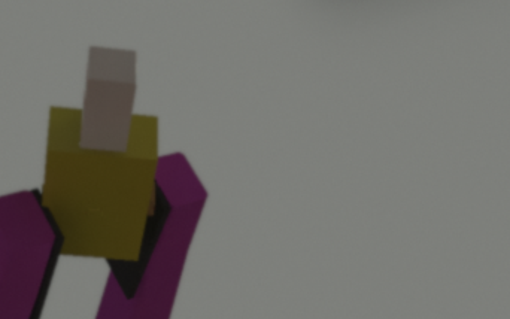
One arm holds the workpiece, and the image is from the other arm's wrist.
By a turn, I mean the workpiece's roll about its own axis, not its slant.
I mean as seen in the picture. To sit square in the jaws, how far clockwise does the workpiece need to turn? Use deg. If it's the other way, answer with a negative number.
-28
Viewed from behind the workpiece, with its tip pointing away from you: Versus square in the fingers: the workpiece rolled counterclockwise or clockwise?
Counterclockwise
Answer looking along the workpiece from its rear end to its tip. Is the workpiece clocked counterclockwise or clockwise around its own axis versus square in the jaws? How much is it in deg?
Counterclockwise, 28°
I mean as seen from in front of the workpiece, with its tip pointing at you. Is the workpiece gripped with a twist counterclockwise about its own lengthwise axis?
No
